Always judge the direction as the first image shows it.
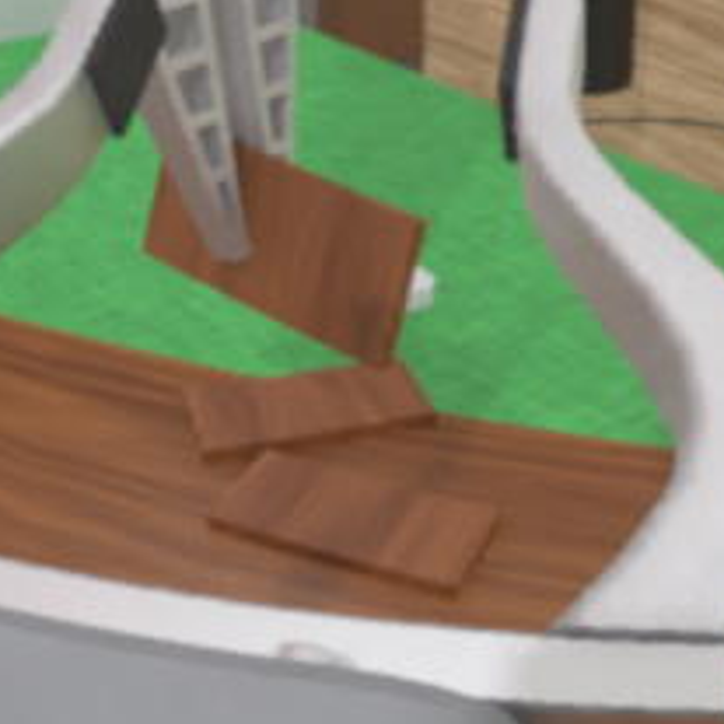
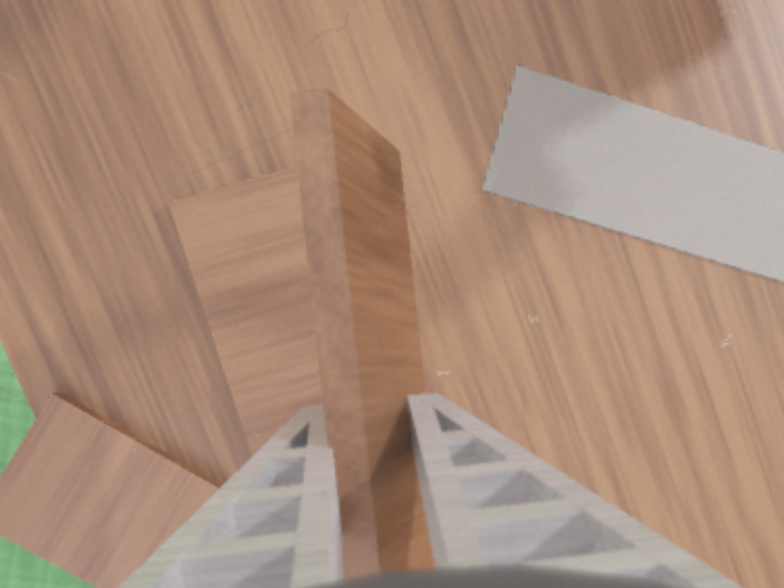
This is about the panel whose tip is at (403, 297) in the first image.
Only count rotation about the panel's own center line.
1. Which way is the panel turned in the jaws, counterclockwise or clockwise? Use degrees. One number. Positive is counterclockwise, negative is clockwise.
-17
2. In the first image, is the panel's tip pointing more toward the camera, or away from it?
Toward
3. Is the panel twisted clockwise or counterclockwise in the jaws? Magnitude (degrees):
Clockwise, 17°
